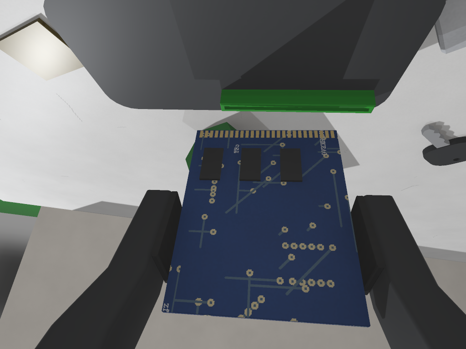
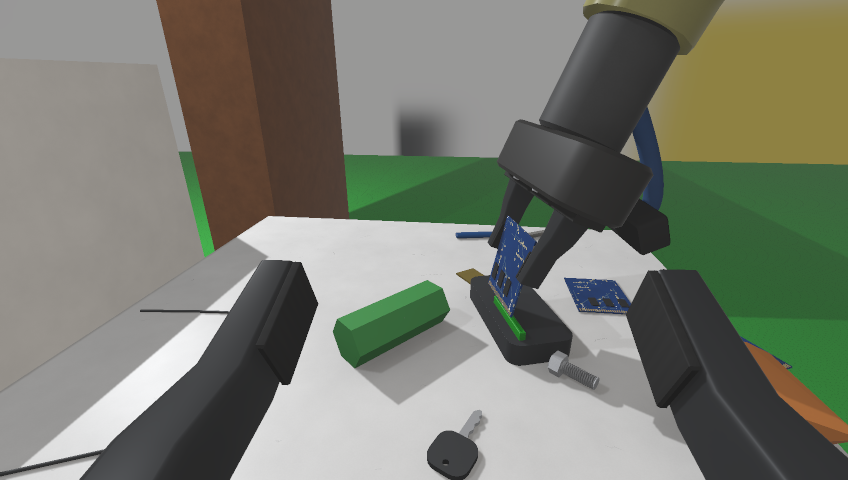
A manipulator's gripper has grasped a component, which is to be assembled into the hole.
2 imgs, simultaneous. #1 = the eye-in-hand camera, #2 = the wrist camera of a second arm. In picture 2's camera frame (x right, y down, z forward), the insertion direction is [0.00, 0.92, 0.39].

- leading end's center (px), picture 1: [265, 131]
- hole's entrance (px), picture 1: [294, 108]
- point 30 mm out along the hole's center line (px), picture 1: [294, 182]
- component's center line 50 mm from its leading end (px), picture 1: [262, 257]
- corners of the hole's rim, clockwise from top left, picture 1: [225, 106], [369, 108], [367, 111], [225, 109]
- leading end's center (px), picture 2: [499, 299]
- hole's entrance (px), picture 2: [508, 312]
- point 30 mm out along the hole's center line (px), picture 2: [511, 281]
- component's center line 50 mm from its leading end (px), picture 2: [515, 246]
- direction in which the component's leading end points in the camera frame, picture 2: [-0.19, 0.91, 0.37]
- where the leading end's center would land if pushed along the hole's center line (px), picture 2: [498, 306]
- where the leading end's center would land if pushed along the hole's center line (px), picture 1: [265, 115]
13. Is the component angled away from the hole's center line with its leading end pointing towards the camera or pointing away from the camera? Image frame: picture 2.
towards
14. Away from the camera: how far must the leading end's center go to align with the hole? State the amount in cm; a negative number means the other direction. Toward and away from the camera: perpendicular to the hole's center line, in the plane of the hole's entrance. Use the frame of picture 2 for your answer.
-0.79
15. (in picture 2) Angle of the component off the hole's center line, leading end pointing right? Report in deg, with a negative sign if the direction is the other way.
-11
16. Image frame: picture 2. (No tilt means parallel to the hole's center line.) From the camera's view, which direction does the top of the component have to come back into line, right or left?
Left
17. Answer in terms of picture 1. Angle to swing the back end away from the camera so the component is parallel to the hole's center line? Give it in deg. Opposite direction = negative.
+11
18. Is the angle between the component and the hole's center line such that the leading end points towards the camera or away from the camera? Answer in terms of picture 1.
away
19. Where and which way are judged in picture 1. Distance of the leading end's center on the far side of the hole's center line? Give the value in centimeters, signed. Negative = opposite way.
+0.45
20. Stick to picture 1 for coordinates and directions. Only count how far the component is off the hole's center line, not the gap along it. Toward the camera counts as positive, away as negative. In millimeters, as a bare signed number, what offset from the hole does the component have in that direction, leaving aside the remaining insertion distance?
-4.5
